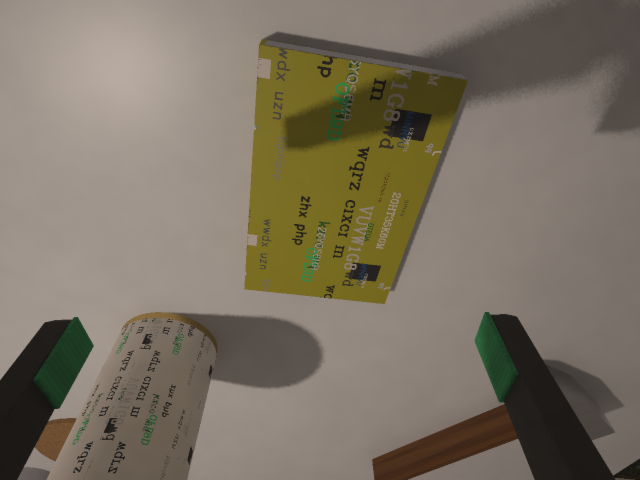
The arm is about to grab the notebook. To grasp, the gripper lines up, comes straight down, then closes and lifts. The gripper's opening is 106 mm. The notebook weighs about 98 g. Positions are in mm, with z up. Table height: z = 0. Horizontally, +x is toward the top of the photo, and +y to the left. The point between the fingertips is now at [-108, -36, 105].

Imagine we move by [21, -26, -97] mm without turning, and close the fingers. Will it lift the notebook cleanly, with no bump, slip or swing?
Yes.

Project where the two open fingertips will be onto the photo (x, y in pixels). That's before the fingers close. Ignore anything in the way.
[232, 123] and [474, 121]

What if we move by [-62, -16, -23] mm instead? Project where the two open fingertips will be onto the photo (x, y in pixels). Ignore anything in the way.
[206, 385] and [462, 382]
